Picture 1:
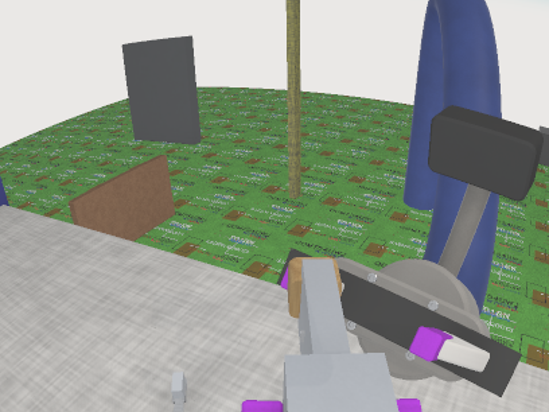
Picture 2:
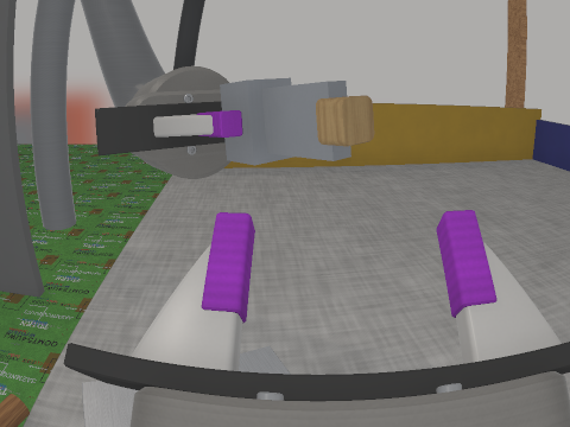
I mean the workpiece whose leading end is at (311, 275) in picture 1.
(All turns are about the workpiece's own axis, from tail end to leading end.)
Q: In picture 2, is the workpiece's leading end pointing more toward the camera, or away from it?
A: toward
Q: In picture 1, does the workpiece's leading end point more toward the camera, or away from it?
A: away
